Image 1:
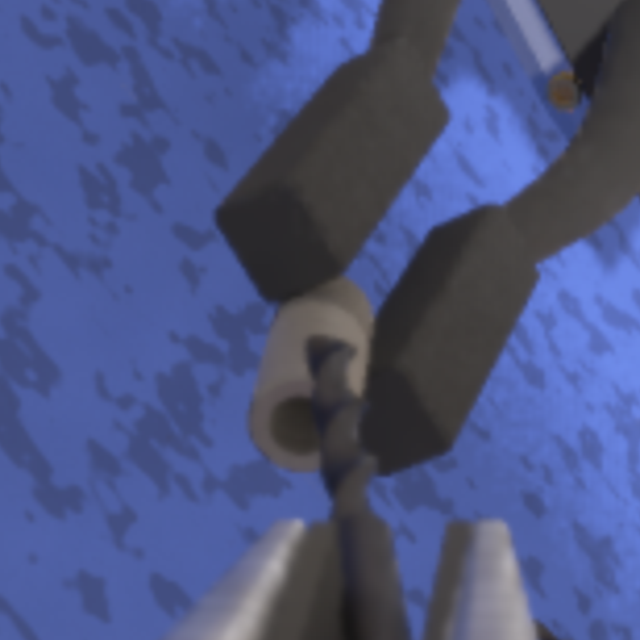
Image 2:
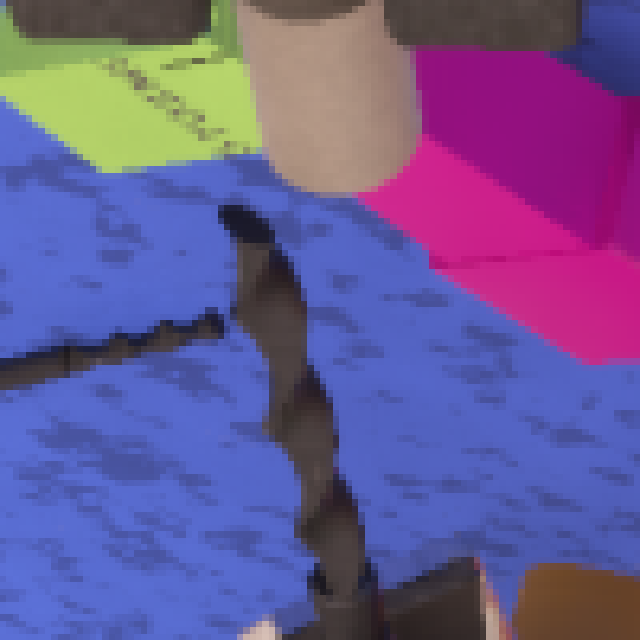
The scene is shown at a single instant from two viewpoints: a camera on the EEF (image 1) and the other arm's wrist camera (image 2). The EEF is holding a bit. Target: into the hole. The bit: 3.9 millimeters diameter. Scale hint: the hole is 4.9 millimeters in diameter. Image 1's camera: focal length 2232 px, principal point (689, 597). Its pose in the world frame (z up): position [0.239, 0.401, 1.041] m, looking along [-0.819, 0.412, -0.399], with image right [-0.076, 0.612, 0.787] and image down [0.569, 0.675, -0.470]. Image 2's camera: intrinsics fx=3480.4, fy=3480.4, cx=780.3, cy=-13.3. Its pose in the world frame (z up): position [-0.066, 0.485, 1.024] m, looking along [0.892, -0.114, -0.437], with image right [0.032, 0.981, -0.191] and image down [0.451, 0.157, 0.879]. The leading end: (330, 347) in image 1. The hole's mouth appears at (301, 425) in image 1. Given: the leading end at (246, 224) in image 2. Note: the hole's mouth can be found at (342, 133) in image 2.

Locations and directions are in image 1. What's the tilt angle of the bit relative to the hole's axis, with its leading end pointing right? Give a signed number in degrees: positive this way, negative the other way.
-8

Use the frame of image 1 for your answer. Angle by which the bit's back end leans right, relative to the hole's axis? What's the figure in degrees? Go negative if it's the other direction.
8

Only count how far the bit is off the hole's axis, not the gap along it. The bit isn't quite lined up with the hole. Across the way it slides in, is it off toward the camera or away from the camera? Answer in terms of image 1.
toward

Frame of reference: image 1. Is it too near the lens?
Yes

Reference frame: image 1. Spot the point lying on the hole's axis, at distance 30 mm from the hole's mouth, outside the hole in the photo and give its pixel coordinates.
(259, 619)

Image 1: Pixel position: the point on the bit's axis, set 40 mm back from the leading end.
(371, 605)

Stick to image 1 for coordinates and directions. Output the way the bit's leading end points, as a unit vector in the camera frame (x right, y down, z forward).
[-0.20, -0.47, 0.86]

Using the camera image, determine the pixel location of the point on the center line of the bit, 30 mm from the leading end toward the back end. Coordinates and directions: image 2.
(337, 564)

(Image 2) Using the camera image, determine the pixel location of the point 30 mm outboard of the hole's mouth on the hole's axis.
(393, 425)

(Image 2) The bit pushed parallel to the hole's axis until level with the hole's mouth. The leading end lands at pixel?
(245, 220)

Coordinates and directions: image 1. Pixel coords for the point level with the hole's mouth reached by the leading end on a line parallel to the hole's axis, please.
(331, 345)
